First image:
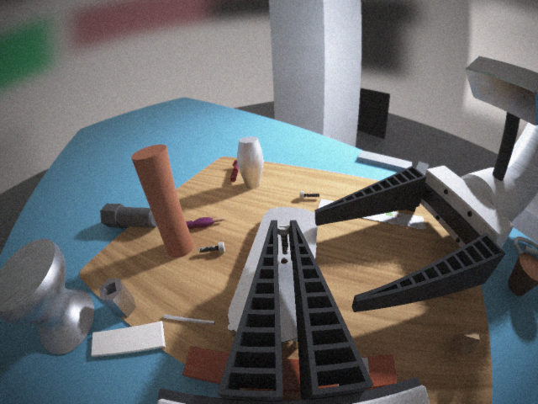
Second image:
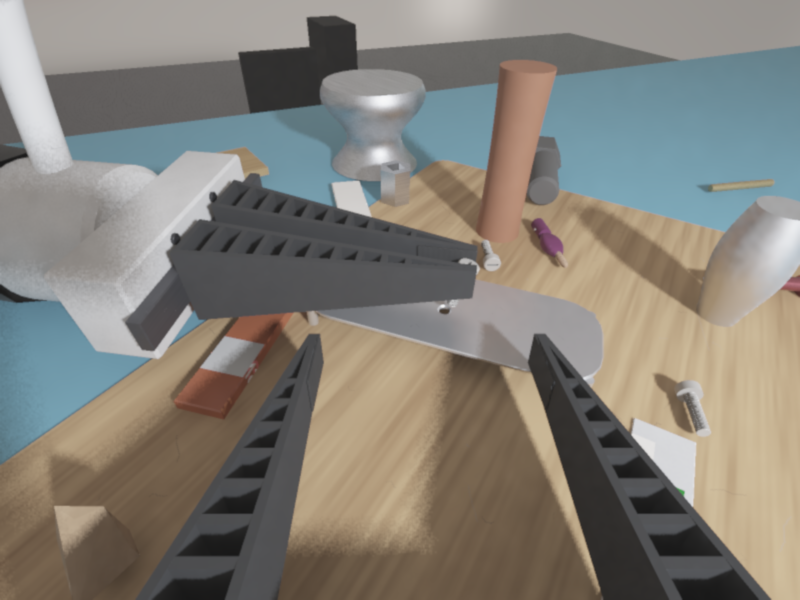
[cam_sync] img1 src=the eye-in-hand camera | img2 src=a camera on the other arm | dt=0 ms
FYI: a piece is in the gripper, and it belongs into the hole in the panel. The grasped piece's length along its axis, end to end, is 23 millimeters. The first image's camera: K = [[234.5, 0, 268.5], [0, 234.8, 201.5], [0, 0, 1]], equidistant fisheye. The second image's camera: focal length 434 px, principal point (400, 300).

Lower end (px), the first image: (285, 253)
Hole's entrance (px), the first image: (284, 260)
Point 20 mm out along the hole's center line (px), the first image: (283, 242)
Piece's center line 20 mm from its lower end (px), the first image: (283, 229)
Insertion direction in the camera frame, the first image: [0.05, 0.83, 0.56]
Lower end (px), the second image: (451, 303)
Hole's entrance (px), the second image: (444, 309)
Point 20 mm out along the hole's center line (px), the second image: (448, 276)
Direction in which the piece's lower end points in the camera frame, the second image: [-0.27, 0.75, 0.60]
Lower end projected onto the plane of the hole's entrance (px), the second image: (450, 312)
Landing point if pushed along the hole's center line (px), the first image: (285, 257)
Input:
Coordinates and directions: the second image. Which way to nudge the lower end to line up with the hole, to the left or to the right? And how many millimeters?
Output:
Left, 3 mm
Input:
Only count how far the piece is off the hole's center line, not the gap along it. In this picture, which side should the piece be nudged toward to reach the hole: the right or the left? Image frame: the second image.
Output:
It should be nudged toward the left.
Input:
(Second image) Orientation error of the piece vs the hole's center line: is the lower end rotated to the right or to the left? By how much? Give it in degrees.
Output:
Unclear from this view: somewhere between 37° left and 7° left. I'd look again from closer, or from another side.
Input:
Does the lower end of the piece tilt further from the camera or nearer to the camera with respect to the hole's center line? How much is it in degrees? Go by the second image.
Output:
Hard to tell from this view: probably between 29° nearer and 1° further. A closer look or another angle would help.
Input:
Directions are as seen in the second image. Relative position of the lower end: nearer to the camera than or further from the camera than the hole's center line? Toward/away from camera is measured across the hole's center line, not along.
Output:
Nearer
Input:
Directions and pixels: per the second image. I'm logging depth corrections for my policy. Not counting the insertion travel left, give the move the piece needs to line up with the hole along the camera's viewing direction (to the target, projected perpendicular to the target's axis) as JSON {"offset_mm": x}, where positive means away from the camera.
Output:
{"offset_mm": 1}
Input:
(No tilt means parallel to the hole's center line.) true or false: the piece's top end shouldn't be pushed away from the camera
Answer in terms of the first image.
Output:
true
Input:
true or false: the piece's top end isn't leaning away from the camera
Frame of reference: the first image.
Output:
false
